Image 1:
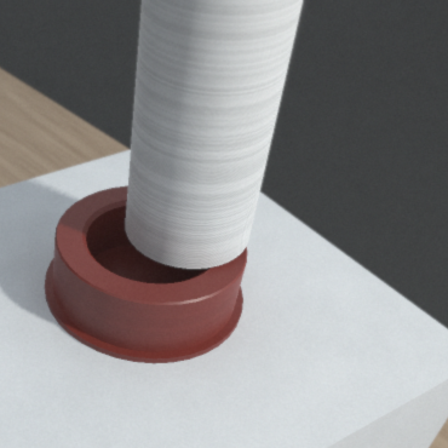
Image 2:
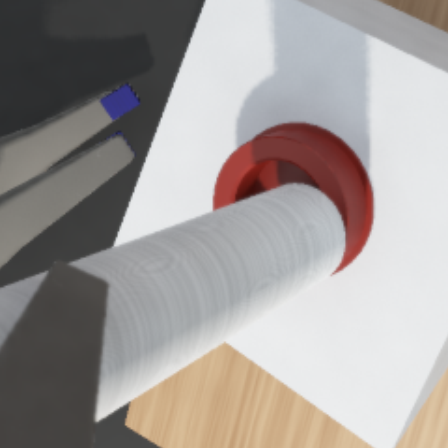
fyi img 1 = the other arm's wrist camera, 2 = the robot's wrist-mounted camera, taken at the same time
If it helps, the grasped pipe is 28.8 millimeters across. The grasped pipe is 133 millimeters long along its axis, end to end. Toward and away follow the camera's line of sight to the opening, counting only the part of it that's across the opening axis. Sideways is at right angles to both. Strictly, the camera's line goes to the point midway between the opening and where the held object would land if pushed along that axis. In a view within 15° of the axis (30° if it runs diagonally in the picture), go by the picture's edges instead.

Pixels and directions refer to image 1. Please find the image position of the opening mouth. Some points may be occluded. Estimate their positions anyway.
[150, 238]
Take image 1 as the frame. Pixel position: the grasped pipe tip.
[186, 228]
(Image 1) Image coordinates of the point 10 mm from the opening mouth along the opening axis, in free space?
[156, 202]
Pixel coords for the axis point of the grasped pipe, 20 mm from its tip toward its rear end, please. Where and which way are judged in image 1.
[197, 155]
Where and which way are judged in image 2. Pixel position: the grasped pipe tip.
[299, 233]
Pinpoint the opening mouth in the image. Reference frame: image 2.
[277, 211]
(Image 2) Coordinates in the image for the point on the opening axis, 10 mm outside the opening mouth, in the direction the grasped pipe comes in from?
[261, 219]
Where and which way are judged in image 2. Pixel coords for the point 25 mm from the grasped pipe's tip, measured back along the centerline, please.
[256, 254]
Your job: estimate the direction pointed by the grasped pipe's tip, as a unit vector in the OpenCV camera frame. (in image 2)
[0.48, 0.00, 0.87]
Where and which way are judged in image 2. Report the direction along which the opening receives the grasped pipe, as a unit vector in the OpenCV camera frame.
[0.45, -0.03, 0.89]
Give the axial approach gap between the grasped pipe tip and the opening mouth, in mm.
1
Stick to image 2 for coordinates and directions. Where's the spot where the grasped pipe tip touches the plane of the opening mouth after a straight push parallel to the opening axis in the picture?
[301, 232]
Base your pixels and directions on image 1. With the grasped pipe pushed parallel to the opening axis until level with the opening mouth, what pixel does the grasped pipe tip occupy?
[186, 231]
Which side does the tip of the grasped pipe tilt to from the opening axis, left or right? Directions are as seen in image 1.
Right
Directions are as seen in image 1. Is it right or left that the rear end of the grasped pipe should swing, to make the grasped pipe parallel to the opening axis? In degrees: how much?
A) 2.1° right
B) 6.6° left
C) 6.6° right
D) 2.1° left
A
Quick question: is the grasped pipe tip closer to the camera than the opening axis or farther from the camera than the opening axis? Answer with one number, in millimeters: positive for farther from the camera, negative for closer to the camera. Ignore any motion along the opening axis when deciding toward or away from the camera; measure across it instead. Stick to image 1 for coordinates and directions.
+5
